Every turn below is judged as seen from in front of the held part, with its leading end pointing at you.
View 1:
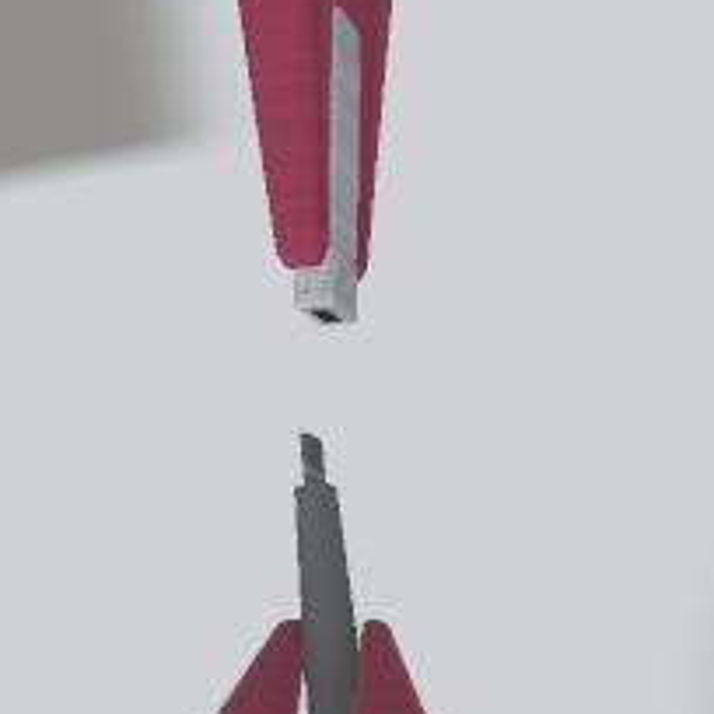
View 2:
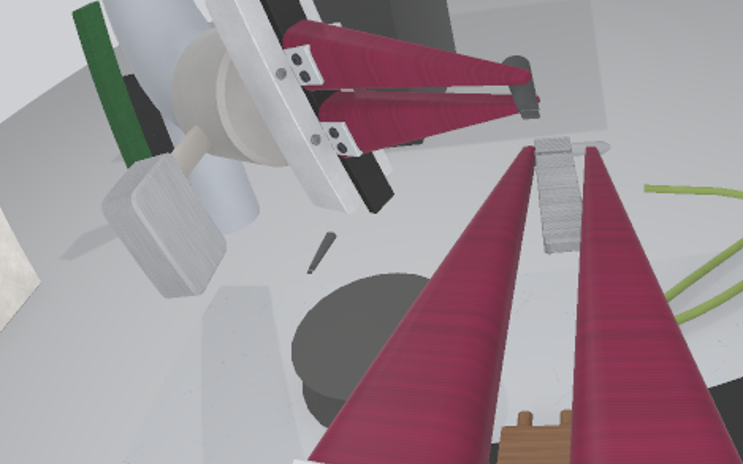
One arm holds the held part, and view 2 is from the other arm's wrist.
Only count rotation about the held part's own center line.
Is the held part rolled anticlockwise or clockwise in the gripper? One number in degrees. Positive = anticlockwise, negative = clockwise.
-17.1
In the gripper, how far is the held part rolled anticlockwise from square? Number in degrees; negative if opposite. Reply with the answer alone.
-17.1
